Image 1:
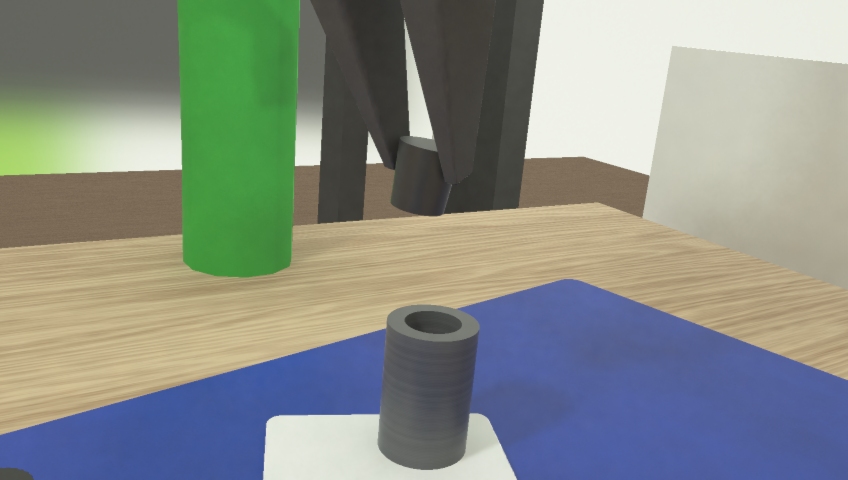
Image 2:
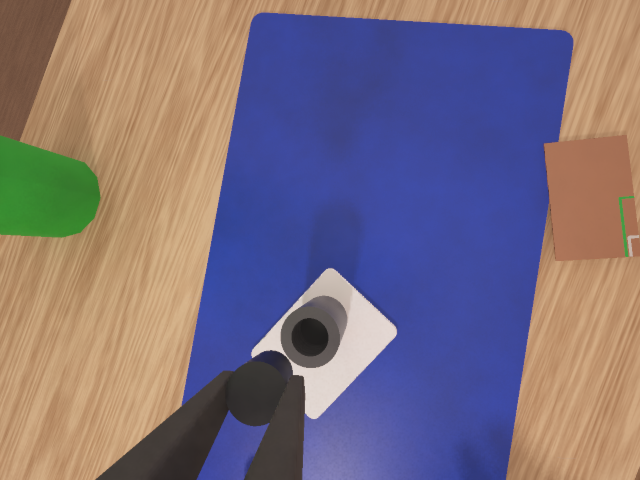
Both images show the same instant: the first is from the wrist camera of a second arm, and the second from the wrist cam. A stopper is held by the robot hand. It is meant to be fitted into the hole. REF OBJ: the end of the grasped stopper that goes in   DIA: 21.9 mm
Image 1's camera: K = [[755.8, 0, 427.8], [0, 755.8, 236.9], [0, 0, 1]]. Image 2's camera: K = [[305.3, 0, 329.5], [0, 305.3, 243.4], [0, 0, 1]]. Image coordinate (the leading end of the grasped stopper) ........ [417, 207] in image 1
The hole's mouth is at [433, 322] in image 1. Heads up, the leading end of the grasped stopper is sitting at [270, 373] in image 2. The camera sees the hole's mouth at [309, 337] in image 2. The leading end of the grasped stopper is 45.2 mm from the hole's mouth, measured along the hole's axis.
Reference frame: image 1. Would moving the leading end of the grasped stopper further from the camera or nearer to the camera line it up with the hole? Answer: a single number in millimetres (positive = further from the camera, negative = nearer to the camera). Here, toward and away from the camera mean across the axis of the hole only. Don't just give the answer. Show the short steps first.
Image 1: leading end at [417, 207], hole at [433, 322]
Image 2: leading end at [270, 373], hole at [309, 337]
Let g be the gap along the axis, d the offset away from image 1's camera, and s the offset to the right in image 1
s ≈ -10.1 mm
In image 1 it looks 42.0 mm out along the axis: 0.92 g + 0.39 d + 0.01 s = 42.0
In image 2 it looks -3.7 mm across the axis (right is positive): -0.96 d + 0.27 s = -3.7
Solving: g = 45.3 mm, d = 1.0 mm
Answer: -1.0
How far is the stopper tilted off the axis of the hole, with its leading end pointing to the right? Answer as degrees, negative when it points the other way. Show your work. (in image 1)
Leading end at [417, 207]
20 mm back along its center line: [428, 155]
If it were straight, that would be at [421, 154]
The difference has a component of 6.8 px to the right
At about 2.72 px/mm, that's 6.8 / 2.72 = 2.5 mm
Its rear end leans asin(2.5 / 20) = 7° that way, so its leading end points to the left
Answer: -7
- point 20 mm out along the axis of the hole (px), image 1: [437, 273]
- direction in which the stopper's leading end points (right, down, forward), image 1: [-0.21, 0.93, 0.29]
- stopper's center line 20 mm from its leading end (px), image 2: [259, 389]
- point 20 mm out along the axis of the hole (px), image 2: [302, 346]
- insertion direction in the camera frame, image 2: [0.14, 0.05, 0.99]
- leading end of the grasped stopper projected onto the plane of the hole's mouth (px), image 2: [295, 345]
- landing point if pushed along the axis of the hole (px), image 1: [407, 318]
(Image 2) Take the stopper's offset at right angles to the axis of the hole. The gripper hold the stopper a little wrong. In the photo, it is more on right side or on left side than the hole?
Left side
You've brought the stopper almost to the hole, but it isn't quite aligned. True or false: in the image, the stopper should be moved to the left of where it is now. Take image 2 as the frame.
False
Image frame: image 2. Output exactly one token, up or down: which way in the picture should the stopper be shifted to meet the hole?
up
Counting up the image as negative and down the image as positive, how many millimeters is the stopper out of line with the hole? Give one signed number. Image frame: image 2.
+5.1 mm
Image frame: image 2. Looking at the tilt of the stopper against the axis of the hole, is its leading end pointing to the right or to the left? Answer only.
left
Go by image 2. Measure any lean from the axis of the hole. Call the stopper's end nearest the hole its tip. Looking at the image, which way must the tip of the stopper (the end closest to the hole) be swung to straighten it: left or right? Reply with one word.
right
